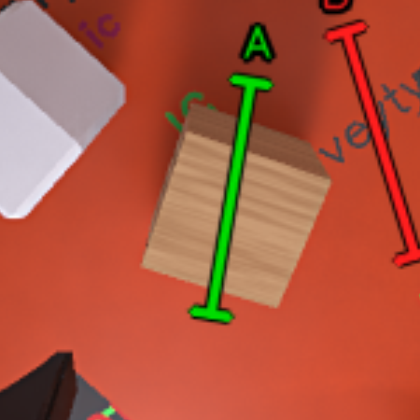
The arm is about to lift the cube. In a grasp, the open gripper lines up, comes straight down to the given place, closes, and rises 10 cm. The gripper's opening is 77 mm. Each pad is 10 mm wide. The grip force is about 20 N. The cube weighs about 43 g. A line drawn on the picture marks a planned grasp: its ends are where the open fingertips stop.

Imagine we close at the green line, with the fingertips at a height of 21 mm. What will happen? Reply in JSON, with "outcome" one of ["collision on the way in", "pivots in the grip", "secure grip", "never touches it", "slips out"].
{"outcome": "secure grip"}
